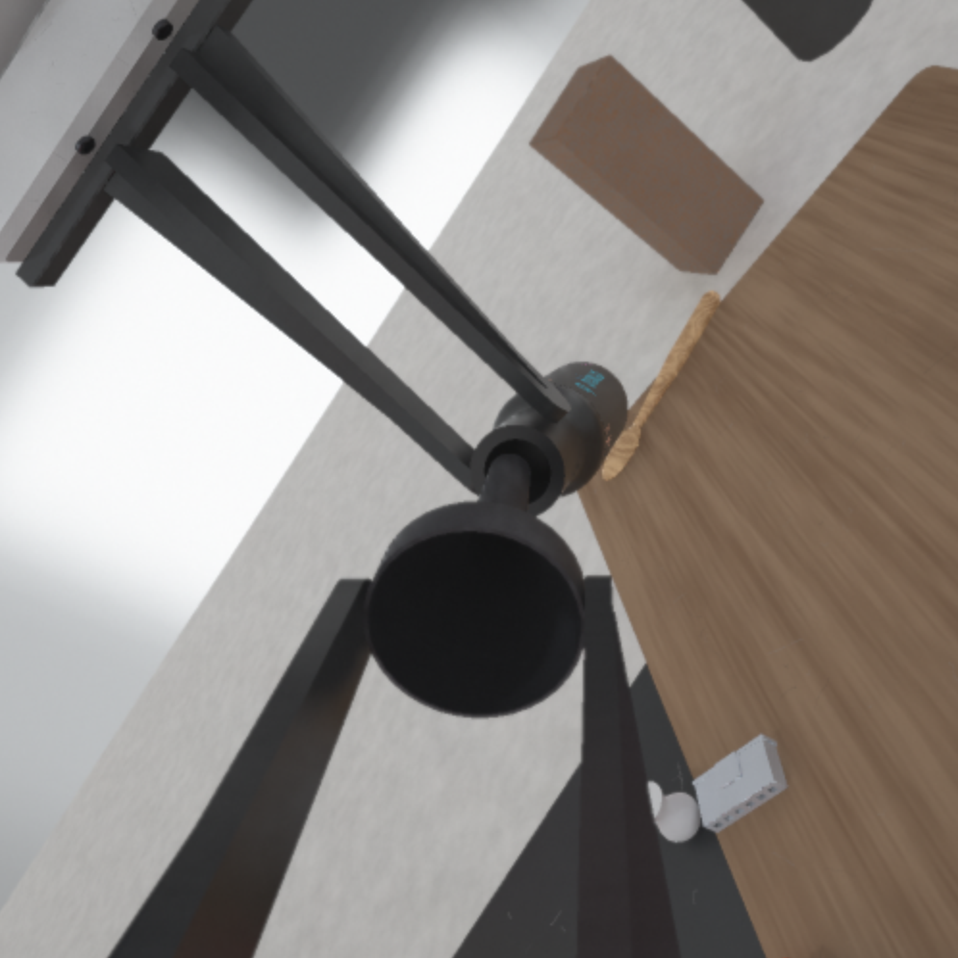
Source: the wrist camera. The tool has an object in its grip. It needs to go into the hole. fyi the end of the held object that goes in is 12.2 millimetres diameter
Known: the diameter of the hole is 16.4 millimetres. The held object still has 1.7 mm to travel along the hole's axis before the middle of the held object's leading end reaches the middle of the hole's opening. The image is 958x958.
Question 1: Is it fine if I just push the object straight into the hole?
No. Swing the object's back end 8° to the left and 9° toward the top of the picture, pivoting on its tip. Then guide it straight in.
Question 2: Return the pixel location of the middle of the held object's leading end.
(510, 472)
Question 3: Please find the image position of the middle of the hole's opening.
(517, 472)
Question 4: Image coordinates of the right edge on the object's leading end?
(530, 472)
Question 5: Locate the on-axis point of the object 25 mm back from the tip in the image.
(499, 517)
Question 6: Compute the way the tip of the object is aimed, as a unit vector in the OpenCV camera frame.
[0.01, -0.39, 0.92]
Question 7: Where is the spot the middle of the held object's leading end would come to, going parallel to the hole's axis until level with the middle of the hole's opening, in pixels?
(511, 471)
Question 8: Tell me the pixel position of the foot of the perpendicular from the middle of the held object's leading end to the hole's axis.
(515, 474)
